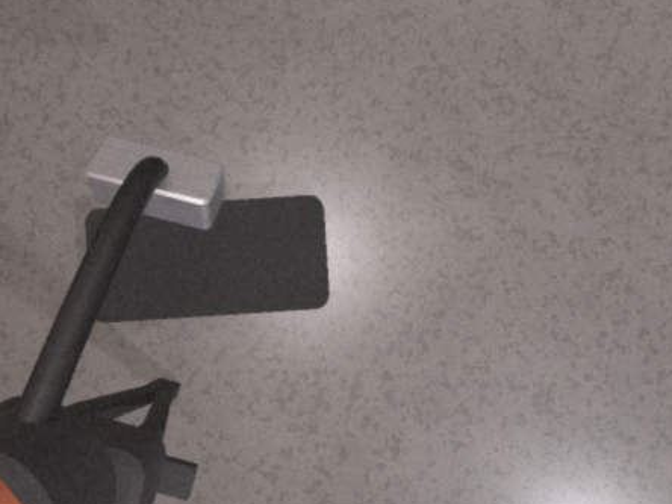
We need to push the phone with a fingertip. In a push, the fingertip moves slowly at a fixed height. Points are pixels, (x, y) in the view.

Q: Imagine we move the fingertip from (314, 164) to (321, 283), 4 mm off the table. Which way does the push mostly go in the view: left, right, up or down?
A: down

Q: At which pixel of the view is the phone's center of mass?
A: (208, 258)

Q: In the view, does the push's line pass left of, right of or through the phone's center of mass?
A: Right of it

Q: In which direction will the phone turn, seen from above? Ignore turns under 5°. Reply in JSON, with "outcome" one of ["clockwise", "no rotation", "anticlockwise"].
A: {"outcome": "clockwise"}
